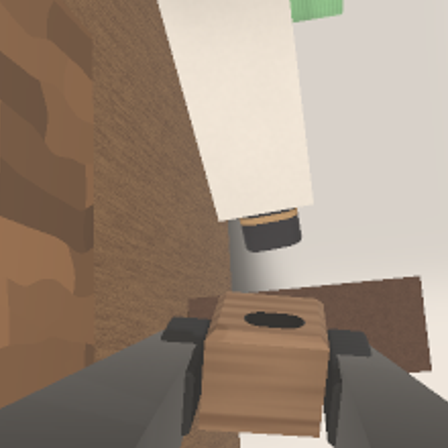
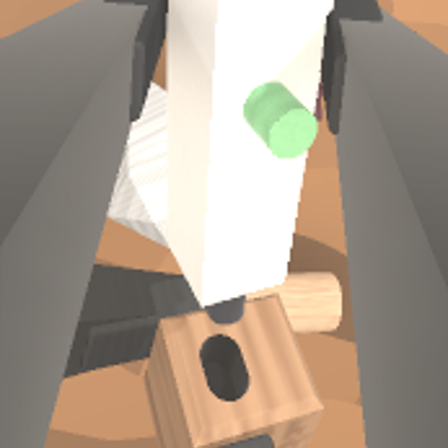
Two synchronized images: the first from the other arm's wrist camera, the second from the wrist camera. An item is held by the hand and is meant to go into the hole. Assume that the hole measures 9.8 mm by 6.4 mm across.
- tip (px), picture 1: x=274, y=244
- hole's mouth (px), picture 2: x=224, y=366
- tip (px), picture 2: x=220, y=303
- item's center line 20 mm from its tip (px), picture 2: x=231, y=171
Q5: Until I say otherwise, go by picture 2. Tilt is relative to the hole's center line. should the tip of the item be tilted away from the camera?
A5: yes
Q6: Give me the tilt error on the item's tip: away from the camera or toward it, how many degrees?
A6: Toward the camera, 11°
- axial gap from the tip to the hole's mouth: 13.3 mm
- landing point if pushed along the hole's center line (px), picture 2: x=201, y=364
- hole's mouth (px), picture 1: x=274, y=320
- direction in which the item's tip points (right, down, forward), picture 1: [0.16, 0.95, 0.28]
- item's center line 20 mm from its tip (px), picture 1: x=248, y=111
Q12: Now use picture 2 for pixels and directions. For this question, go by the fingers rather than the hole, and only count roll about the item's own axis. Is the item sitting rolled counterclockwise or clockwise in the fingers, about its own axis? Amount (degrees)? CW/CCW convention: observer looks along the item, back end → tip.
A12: 26° counterclockwise
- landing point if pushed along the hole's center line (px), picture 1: x=266, y=327
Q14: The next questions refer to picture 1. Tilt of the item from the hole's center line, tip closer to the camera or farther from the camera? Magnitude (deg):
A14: 3° farther
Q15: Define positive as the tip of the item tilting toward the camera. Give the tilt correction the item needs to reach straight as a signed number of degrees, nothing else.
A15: 3
